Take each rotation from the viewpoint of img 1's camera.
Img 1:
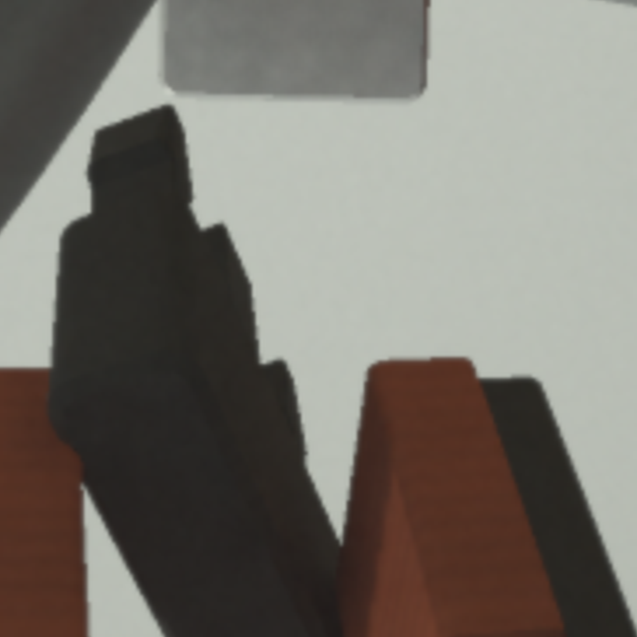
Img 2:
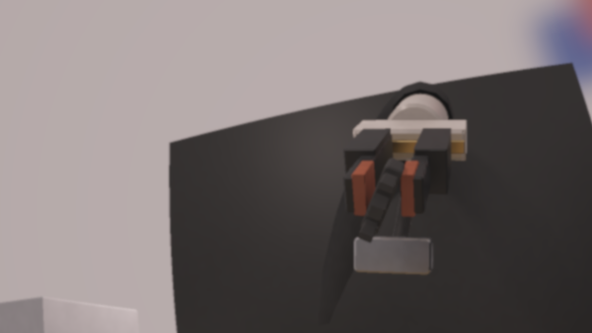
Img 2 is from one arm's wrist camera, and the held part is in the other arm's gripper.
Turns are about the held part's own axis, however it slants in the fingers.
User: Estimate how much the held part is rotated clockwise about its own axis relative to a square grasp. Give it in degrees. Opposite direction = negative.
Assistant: -23.6

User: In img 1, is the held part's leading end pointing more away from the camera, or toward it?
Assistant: away
